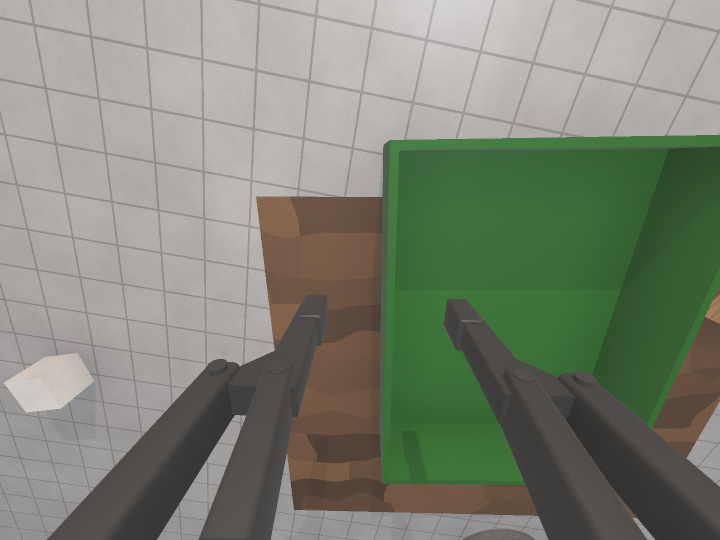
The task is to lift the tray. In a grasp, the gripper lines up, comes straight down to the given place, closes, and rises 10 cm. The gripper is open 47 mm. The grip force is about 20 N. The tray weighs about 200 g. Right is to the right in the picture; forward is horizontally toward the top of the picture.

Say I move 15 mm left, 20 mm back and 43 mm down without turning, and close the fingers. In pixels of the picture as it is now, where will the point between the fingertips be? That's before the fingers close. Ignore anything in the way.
[354, 304]

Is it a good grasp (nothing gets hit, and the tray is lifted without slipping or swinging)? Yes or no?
Yes
